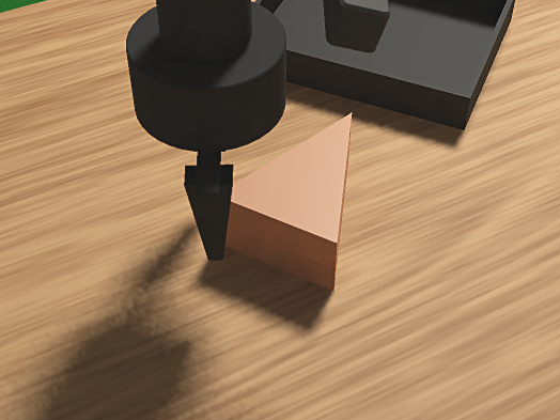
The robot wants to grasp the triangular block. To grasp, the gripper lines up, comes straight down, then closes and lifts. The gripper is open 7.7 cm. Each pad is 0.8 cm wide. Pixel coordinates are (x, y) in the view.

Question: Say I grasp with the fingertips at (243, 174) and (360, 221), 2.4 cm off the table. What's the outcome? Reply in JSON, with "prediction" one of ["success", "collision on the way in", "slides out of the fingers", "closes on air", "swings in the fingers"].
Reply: {"prediction": "success"}
